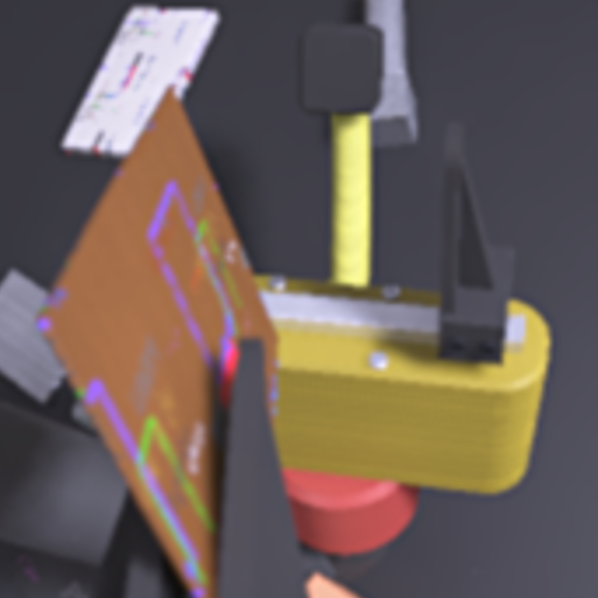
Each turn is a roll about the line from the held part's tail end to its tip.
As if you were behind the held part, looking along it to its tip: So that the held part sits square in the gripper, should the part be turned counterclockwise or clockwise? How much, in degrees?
clockwise, 19°
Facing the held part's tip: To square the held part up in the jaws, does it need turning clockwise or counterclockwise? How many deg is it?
counterclockwise, 19°
